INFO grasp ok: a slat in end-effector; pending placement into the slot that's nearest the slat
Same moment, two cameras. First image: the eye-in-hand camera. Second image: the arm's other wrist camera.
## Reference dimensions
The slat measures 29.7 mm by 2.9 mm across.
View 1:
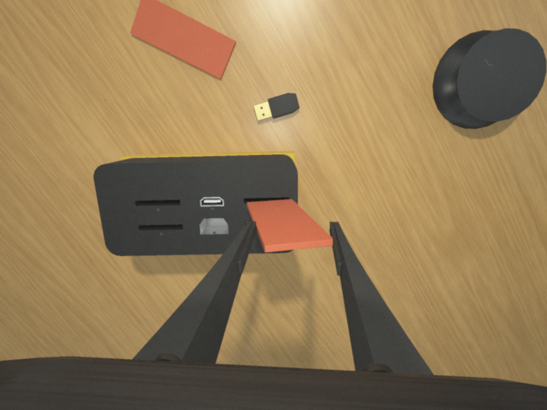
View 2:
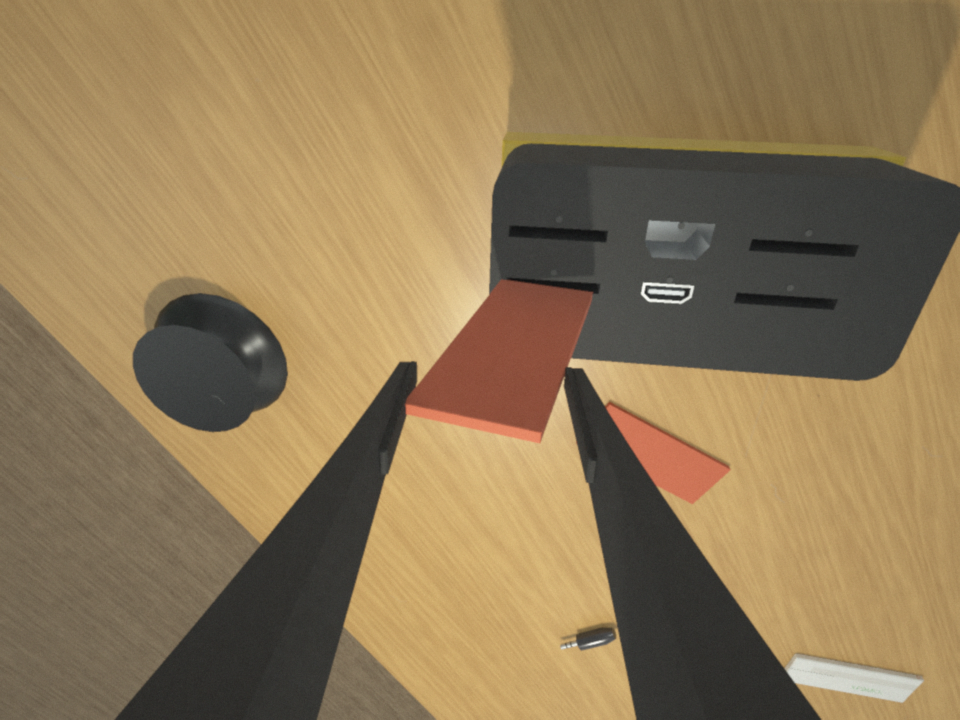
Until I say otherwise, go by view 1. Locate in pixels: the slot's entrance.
[266, 200]
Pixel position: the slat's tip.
[269, 202]
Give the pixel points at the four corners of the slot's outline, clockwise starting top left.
[243, 198], [289, 197], [289, 202], [243, 203]
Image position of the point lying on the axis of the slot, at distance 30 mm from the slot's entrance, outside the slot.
[264, 213]
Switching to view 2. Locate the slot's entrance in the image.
[552, 285]
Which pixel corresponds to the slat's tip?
[545, 289]
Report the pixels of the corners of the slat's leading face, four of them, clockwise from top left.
[501, 279], [592, 292], [591, 300], [500, 287]
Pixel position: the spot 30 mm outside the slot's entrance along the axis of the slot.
[552, 326]
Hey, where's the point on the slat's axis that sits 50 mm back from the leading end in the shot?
[503, 364]
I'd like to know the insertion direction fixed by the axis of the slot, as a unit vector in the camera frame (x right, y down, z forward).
[0.12, -0.50, 0.86]
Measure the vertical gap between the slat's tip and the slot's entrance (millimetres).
4.9 mm
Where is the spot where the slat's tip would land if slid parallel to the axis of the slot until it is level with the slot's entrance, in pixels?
[545, 284]
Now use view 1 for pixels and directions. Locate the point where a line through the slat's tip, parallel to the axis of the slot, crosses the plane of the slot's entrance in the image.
[270, 201]
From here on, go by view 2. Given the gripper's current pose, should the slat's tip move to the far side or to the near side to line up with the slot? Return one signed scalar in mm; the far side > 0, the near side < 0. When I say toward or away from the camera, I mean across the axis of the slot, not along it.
0.6
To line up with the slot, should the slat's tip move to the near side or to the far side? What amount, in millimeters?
Far side, 0.6 mm
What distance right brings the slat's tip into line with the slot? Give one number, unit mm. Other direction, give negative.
2.2
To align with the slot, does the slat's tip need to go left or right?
Right
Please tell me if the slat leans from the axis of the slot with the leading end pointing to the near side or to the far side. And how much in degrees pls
Far side, 1 deg
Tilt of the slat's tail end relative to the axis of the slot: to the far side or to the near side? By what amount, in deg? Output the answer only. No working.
Near side, 1 deg
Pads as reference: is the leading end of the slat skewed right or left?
Right
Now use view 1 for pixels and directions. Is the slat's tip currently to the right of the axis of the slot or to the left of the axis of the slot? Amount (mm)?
Right, 2.2 mm
